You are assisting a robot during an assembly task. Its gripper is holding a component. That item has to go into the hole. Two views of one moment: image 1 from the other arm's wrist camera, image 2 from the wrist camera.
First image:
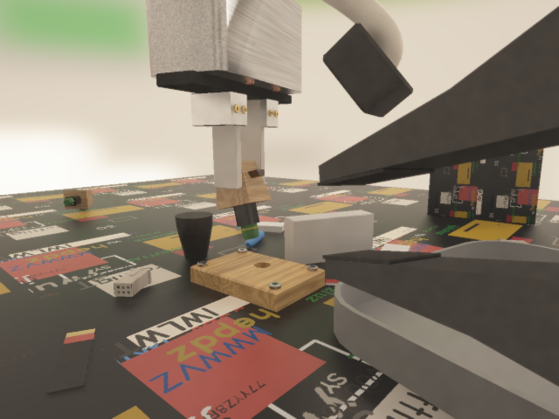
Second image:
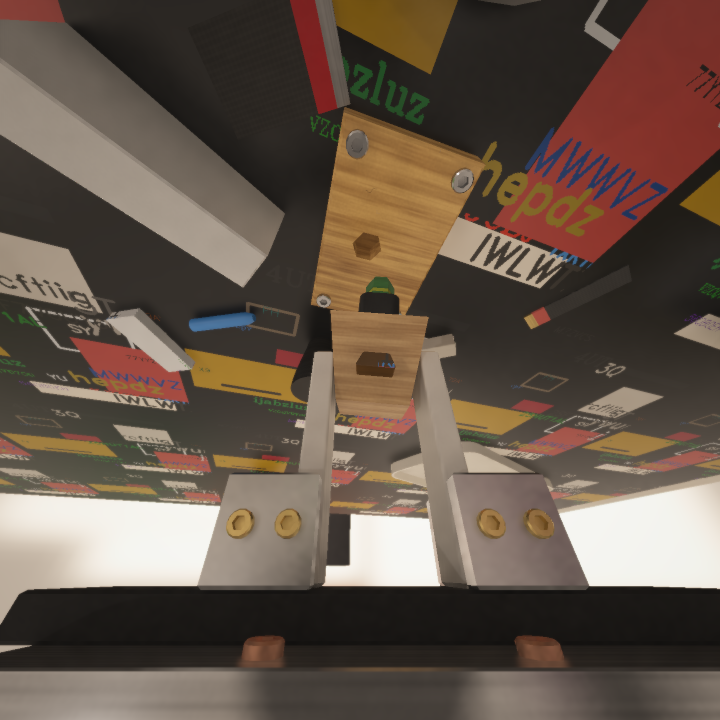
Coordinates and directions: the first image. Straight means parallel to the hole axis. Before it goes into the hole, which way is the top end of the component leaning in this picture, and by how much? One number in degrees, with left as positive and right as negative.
10.1°
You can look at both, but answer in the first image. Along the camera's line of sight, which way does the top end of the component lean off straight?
Away from the camera
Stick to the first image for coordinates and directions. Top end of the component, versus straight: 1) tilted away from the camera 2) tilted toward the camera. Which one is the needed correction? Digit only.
2
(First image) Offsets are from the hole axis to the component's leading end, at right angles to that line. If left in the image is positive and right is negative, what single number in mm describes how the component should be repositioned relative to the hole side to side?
-6 mm
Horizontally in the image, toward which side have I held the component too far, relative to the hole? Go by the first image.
The left.
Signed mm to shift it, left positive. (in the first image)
-6 mm
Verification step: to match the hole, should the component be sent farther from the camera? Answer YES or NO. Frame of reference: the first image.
YES
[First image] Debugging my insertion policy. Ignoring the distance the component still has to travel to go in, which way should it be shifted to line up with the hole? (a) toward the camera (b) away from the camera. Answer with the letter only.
b
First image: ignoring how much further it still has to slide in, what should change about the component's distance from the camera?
make it farther
